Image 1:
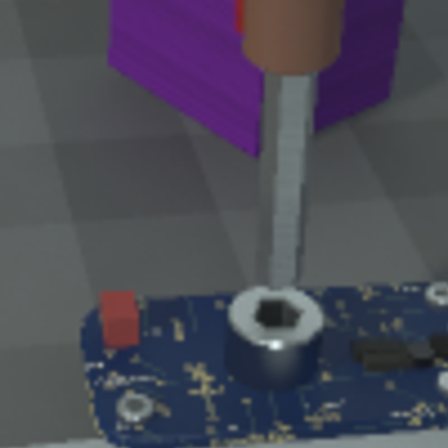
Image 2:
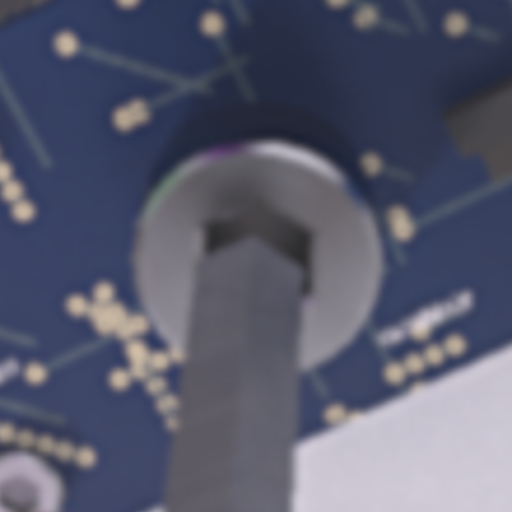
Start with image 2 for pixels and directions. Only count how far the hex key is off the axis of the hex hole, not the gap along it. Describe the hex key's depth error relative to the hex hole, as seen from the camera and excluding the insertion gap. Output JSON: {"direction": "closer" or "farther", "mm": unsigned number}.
{"direction": "closer", "mm": 0.7}

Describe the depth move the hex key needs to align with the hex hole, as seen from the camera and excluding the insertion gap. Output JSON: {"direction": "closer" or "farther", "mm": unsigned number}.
{"direction": "farther", "mm": 0.7}

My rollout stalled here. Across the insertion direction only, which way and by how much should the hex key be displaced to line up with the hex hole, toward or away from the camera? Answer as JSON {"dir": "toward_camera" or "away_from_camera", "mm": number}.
{"dir": "away_from_camera", "mm": 0.7}

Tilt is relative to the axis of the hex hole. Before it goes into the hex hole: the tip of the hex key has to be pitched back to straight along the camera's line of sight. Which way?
Away from the lens

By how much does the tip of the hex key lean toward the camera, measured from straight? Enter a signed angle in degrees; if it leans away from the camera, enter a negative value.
6°
